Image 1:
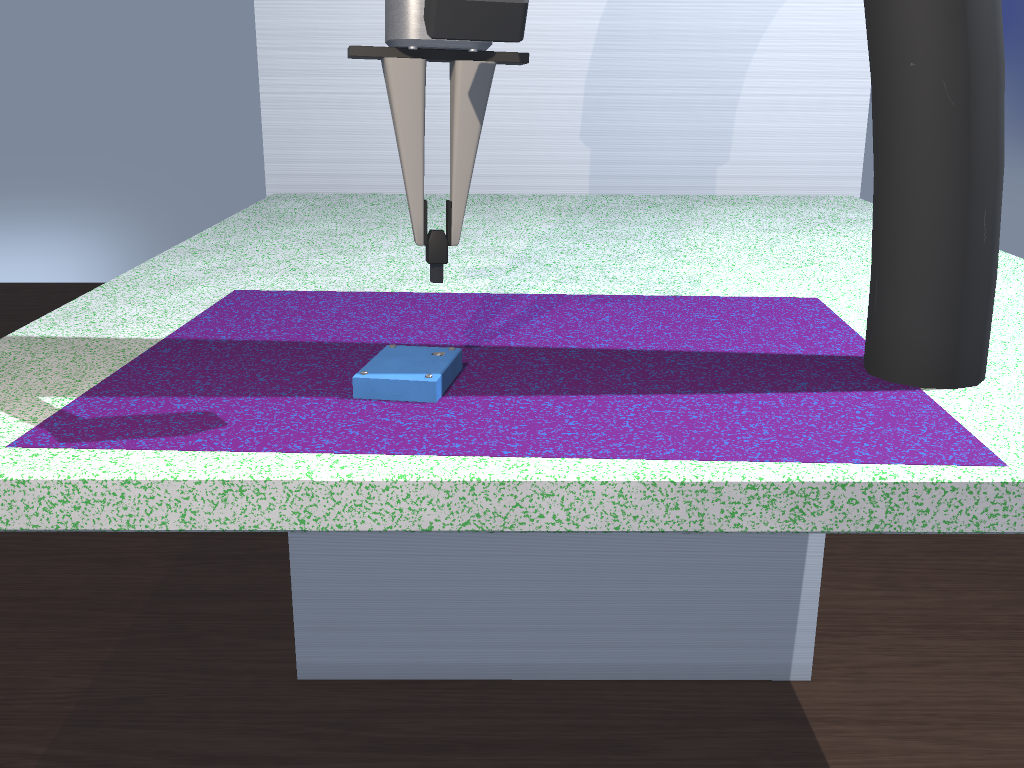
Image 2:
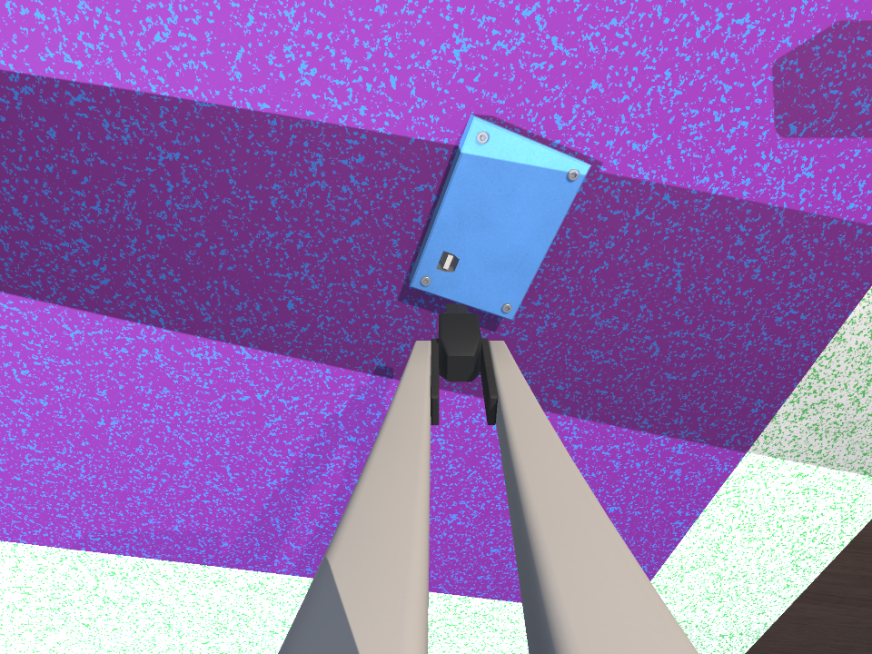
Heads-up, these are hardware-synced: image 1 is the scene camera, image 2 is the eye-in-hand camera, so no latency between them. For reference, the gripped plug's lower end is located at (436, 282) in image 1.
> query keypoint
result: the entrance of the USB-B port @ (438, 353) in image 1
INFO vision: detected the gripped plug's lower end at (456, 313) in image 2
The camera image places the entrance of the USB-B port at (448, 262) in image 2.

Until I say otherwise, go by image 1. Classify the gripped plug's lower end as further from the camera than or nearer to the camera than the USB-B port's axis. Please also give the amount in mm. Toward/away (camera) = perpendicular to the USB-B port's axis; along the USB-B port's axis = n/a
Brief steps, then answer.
Image 1: tip at (436, 282), USB-B port at (438, 353)
Image 2: tip at (456, 313), USB-B port at (448, 262)
Let g be the gap along the axis, d the offset away from image 1's camera, and s the offset to the right in image 1
s ≈ -0.5 mm
In image 1 it looks 43.9 mm out along the axis: 0.96 g + 0.26 d = 43.9
In image 2 it looks 17.4 mm out along the axis: 0.36 g + 0.9 d - 0.26 s = 17.4
Solving: g = 45.5 mm, d = 1.0 mm
So: further, 1.0 mm

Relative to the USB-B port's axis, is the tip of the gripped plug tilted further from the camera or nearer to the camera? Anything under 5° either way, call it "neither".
neither

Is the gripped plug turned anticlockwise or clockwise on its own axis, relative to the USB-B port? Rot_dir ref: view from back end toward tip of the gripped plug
anticlockwise
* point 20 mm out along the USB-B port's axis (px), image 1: (437, 322)
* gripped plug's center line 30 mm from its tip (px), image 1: (436, 232)
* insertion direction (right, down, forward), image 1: [0.00, 0.96, 0.29]
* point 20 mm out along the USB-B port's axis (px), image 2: (451, 281)
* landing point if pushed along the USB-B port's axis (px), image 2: (449, 265)
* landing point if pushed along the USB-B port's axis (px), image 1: (437, 353)
